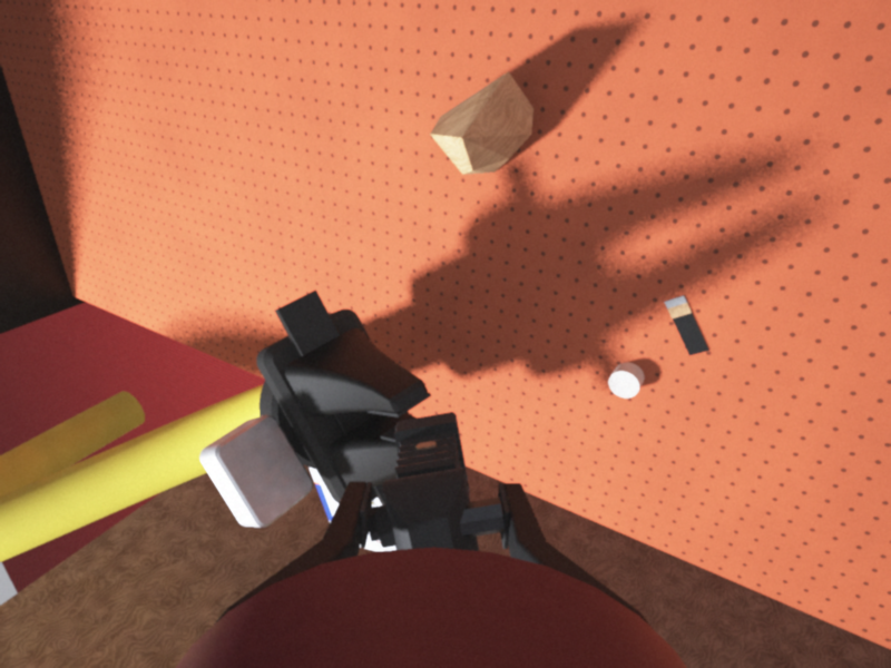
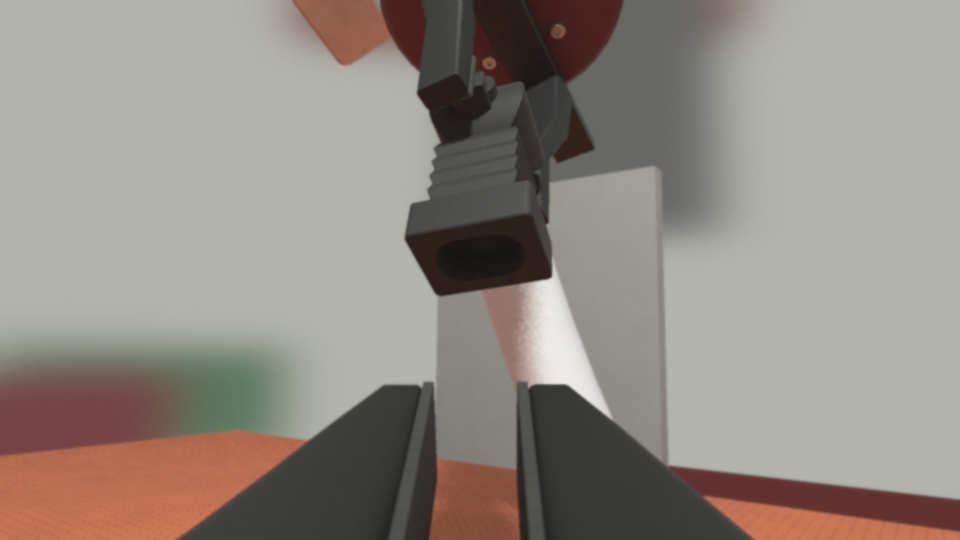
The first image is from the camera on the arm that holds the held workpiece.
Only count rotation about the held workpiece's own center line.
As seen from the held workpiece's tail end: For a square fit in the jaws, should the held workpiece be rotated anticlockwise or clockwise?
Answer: clockwise

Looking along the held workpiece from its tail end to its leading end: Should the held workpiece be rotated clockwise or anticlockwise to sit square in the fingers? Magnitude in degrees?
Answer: clockwise, 10.9°

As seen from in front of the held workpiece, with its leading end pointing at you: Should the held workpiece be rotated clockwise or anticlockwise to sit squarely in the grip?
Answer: anticlockwise

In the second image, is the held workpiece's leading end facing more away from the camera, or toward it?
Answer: toward
